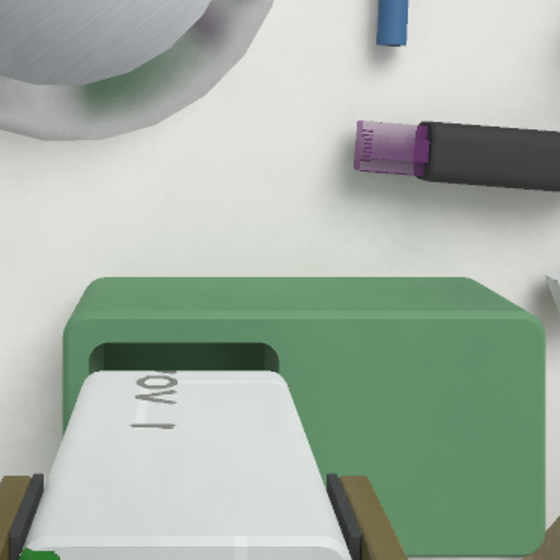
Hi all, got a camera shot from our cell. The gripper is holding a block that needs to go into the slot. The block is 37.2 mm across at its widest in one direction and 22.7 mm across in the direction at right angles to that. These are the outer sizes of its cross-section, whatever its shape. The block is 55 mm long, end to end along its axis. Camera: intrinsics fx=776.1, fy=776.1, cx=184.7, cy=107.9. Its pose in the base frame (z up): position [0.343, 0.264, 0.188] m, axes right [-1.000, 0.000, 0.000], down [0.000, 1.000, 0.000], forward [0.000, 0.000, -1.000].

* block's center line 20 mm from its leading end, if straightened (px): [184, 485]
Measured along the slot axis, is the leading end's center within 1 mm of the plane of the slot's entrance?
no
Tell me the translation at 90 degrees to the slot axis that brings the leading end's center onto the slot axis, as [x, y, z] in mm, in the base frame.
[0.2, -0.1, 0.0]
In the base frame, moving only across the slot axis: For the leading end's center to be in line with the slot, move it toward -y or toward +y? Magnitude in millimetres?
-y, 0.1 mm
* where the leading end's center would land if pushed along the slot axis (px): [184, 402]
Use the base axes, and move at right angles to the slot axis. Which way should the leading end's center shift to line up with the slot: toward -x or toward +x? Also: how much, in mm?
+x, 0.2 mm
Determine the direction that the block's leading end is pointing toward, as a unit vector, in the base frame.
[0.00, 0.00, -1.00]
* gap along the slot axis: 14.4 mm
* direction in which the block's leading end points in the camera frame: [0.00, 0.00, 1.00]
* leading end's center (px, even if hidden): [184, 432]
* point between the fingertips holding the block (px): [185, 541]
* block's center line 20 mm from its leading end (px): [184, 486]
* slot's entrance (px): [183, 401]
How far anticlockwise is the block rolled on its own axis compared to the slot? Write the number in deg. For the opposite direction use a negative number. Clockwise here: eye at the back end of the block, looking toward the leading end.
0
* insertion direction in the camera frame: [0.00, 0.00, 1.00]
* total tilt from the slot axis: 0°
